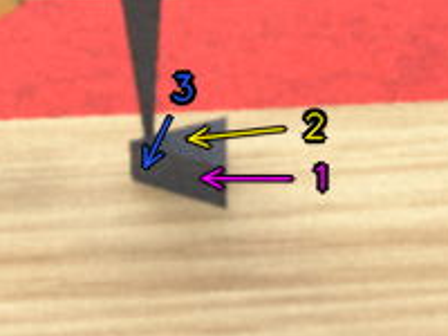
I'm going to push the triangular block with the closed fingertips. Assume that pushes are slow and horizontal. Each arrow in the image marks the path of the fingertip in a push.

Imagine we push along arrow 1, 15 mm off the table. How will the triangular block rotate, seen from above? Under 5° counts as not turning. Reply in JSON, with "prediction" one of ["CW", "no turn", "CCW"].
{"prediction": "CW"}

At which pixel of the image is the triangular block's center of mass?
(194, 160)

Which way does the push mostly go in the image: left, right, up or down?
left

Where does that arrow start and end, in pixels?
From (291, 178) to (203, 178)
